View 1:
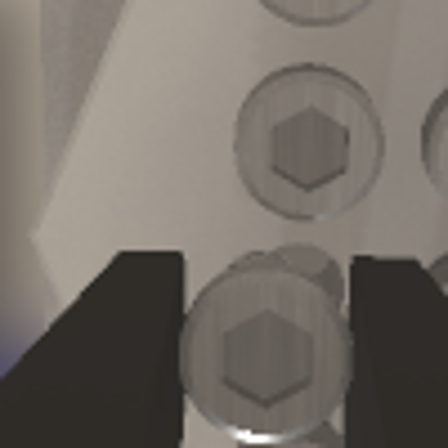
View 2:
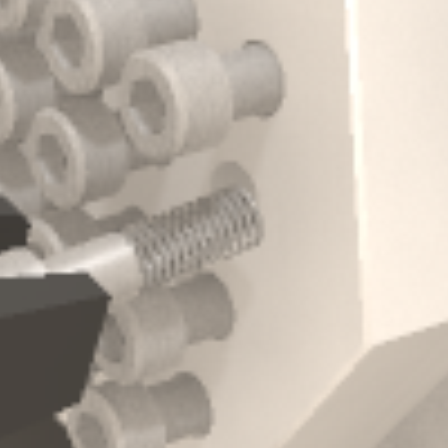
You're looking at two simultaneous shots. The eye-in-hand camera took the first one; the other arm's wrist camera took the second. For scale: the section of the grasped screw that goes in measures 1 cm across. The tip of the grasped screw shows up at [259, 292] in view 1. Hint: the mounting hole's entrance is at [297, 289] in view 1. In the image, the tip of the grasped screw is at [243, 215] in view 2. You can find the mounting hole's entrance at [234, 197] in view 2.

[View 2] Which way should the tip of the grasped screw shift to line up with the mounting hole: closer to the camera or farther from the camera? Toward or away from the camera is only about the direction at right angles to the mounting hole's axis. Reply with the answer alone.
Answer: Farther
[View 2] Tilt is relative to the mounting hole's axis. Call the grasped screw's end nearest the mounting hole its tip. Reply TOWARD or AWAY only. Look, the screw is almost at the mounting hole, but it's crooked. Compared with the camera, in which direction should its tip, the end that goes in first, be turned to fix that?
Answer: AWAY
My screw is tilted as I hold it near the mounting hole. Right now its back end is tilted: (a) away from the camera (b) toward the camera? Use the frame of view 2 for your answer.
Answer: a
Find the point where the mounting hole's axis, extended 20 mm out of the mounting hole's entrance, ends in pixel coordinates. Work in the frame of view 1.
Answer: [302, 339]
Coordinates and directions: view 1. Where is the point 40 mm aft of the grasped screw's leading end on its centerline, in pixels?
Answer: [265, 352]
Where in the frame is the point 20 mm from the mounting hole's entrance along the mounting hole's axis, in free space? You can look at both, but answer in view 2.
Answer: [121, 229]
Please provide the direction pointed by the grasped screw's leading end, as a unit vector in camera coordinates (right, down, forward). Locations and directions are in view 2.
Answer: [0.89, -0.36, 0.28]
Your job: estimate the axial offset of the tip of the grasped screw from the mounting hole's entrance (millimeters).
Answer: 1.8 mm
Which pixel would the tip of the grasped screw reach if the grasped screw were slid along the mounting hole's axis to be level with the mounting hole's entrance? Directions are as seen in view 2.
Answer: [253, 212]
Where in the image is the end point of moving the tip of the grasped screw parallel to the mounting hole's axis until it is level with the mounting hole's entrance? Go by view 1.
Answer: [259, 288]
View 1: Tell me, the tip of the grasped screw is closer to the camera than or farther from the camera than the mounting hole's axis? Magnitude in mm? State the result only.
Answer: Closer, 0.3 mm
